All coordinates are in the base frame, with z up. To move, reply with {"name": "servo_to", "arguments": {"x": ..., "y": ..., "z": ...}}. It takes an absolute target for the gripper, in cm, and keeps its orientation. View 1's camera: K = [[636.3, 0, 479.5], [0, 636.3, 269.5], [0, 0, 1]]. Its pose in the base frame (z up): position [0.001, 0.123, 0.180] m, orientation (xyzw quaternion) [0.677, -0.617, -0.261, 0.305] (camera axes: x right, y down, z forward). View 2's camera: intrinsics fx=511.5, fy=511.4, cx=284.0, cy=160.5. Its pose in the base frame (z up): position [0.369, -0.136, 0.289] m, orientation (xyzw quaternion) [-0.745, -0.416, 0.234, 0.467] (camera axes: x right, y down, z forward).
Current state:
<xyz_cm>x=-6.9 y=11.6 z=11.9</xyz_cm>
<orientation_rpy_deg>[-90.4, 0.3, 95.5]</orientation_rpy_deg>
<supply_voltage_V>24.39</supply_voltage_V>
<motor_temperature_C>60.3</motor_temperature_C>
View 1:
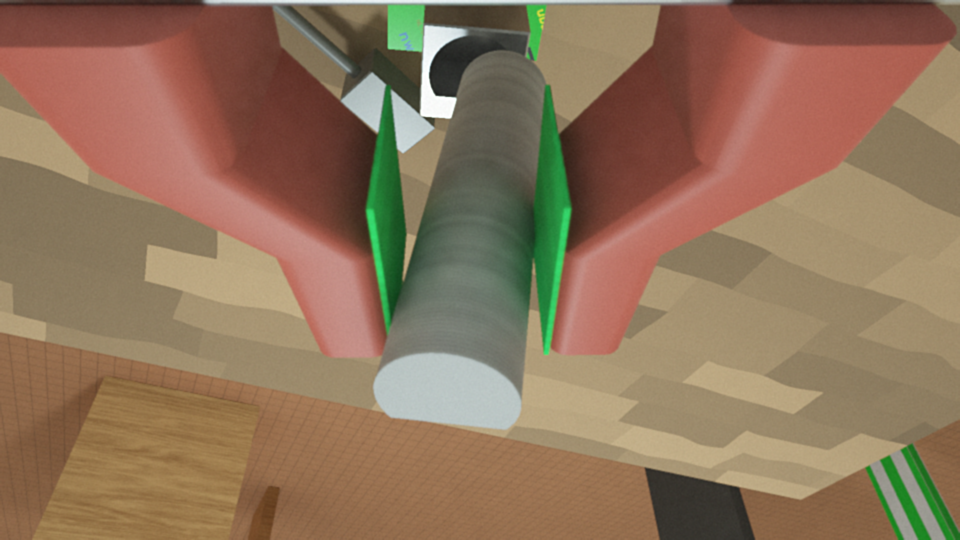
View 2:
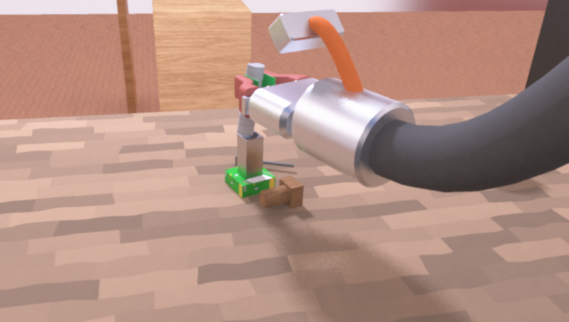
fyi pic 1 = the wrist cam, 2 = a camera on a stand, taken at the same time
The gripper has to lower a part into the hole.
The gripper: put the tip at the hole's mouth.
{"name": "servo_to", "arguments": {"x": -6.9, "y": 12.2, "z": 11.5}}
